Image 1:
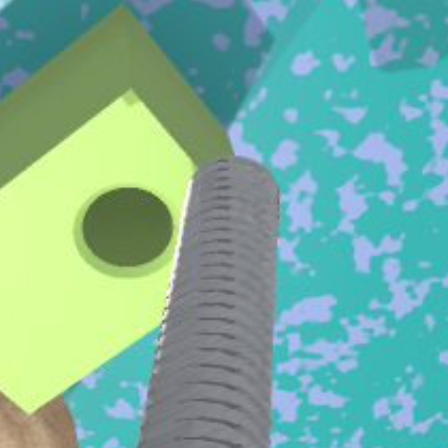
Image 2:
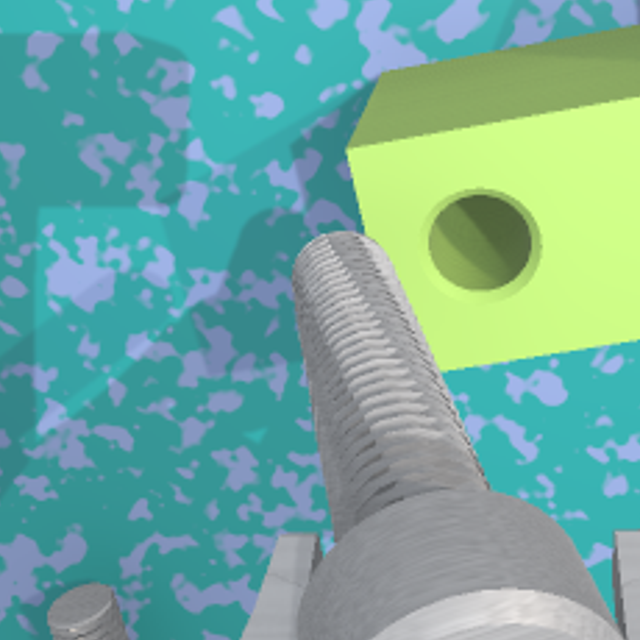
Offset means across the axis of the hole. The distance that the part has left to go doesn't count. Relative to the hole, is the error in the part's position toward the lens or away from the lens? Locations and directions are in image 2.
Away from the lens

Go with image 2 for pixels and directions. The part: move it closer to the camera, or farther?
Closer

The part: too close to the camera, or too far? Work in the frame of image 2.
Too far

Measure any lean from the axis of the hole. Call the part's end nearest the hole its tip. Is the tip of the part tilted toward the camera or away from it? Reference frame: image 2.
away

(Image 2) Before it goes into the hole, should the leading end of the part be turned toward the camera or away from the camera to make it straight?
toward

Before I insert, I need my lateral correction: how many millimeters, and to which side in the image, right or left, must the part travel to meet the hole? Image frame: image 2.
25 mm, right

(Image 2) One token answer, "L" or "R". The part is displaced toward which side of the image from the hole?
L

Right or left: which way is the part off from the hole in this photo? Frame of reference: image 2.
It's off to the left.

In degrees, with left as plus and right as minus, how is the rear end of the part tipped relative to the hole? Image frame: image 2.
-13°

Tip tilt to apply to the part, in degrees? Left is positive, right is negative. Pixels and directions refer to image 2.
-13°

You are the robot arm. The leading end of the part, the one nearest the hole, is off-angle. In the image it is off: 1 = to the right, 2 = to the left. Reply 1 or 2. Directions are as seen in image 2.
2
